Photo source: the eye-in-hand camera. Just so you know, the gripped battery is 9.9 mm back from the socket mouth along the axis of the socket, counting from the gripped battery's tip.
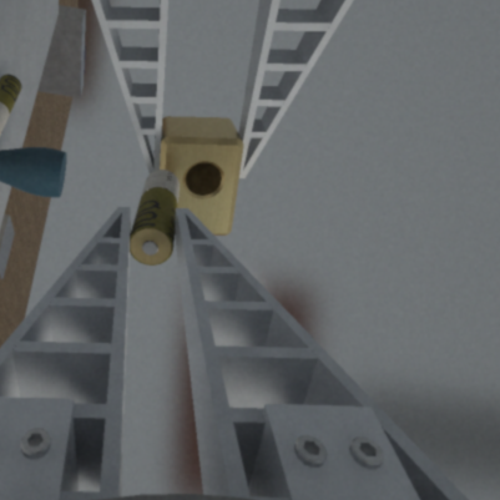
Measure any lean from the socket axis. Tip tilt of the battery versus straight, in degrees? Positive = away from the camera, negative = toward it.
+3°
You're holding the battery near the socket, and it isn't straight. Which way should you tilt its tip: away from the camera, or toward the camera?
toward
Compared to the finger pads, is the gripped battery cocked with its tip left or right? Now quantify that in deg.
7° right
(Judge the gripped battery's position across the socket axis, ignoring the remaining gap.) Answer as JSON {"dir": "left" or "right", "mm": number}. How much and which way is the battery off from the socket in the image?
{"dir": "left", "mm": 17.5}
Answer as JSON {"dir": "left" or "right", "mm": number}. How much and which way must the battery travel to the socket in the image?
{"dir": "right", "mm": 17.5}
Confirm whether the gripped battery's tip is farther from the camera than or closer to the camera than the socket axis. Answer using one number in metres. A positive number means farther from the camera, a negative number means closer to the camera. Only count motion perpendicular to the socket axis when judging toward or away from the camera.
-0.0047
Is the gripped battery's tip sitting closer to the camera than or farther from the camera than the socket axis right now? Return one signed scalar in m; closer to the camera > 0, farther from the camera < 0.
0.0047
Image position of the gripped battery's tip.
[162, 185]
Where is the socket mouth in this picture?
[203, 180]
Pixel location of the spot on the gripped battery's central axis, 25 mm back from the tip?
[157, 211]
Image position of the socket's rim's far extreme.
[205, 196]
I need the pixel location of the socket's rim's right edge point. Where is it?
[222, 178]
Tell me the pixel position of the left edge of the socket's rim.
[185, 182]
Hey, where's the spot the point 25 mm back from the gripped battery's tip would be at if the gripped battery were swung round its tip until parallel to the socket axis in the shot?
[162, 214]
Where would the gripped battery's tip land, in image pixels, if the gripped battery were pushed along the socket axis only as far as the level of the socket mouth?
[162, 175]
